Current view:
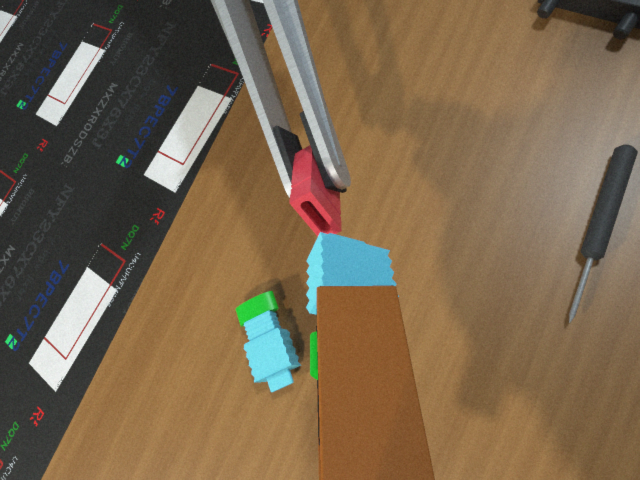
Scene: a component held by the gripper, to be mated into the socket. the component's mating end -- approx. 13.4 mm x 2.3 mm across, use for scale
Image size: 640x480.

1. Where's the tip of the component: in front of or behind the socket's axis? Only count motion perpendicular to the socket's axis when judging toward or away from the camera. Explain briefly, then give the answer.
Tip at [346, 239], socket at [316, 217]
Gap along the axis ≈ 11.2 mm
Pushed straight in, it lands at [345, 218]
Its miss has a component of 1.5 px away from the viewer
Scale that way ≈ 2.36 px/mm
Offset = 1.5 / 2.36 = 0.6 mm
Answer: behind
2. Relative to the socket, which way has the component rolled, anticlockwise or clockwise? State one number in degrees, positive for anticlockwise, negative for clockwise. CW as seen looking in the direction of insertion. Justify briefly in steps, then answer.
Across its tip, its midline runs from [327, 235] to [364, 244]
Matched to the socket, that would run from [335, 227] to [356, 251]
So it's rolled about 37° anticlockwise
Answer: 37
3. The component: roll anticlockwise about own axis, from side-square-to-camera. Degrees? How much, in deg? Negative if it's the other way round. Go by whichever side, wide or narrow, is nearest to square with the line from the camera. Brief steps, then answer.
Across its tip, its midline runs from [327, 235] to [364, 244]
Square to the camera, that would run from [326, 241] to [366, 238]
So it's rolled about 26° clockwise
Answer: -26
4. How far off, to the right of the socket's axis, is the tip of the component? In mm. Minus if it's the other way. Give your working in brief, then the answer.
Tip at [346, 239], socket at [316, 217]
Gap along the axis ≈ 11.2 mm
Pushed straight in, it lands at [345, 218]
Its miss has a component of 28.8 px to the right
Scale that way ≈ 2.96 px/mm
Offset = 28.8 / 2.96 = 9.7 mm
Answer: 9.7
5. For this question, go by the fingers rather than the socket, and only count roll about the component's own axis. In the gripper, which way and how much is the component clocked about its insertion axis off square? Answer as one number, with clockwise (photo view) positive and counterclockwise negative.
19°
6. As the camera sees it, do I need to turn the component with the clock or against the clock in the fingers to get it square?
against
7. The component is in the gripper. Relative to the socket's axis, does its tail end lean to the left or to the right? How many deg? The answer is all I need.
right, 1 deg
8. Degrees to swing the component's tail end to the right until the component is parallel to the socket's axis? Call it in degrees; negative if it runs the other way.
-1
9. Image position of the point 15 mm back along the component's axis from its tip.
[349, 274]
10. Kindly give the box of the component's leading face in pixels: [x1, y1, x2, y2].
[327, 233, 365, 246]
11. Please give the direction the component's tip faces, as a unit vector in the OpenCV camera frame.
[-0.02, -0.67, 0.74]
